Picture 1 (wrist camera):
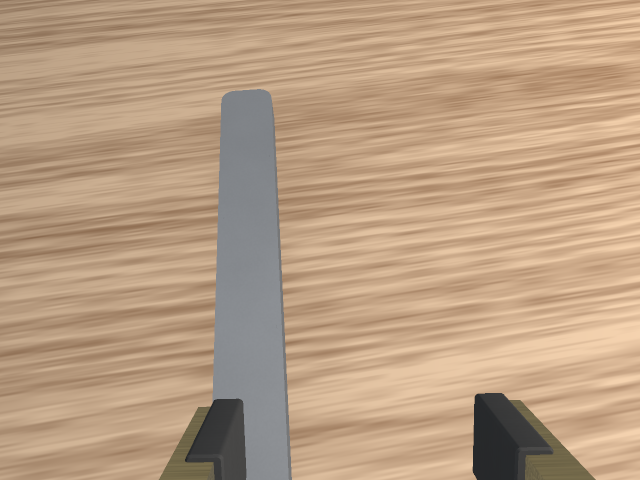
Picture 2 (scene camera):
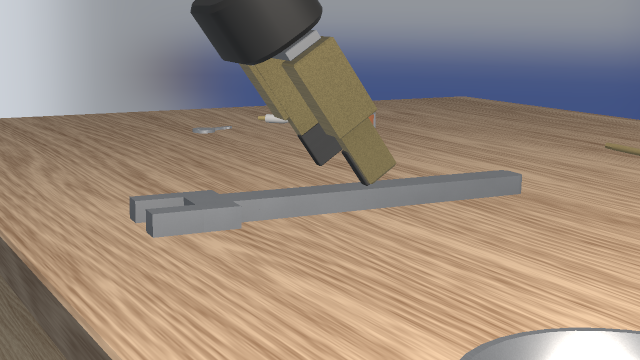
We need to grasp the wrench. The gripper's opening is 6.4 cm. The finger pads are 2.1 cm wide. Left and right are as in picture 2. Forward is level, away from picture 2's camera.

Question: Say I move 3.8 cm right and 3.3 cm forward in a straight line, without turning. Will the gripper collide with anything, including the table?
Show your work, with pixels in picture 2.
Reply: Path of the gripper's tip: (354, 163) to (406, 156)
Height above the table: 3.8 cm to 3.8 cm
Nothing is in the way.
Answer: No.
